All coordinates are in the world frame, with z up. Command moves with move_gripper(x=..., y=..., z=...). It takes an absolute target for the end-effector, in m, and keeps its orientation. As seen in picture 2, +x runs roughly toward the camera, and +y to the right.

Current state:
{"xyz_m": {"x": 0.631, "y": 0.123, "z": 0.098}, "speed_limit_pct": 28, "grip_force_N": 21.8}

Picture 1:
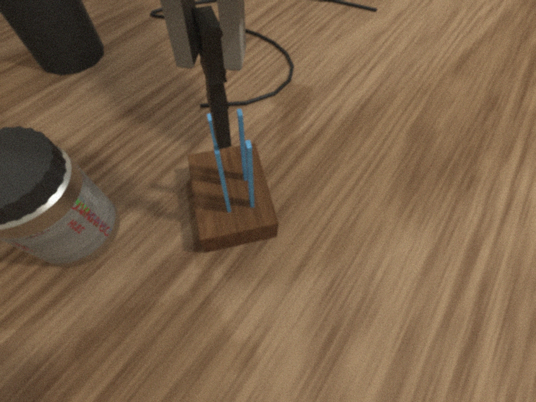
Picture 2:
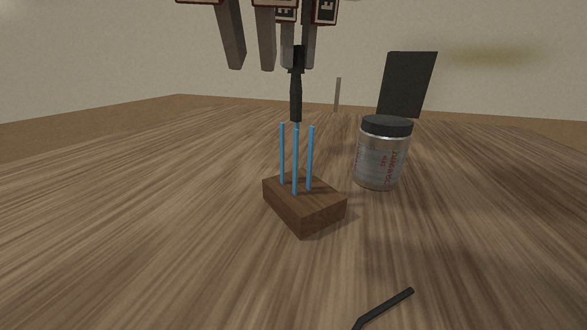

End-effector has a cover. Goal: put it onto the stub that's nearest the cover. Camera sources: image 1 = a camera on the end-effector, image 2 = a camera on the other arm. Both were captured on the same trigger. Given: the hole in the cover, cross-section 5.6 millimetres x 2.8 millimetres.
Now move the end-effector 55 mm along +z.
move_gripper(x=0.631, y=0.123, z=0.153)
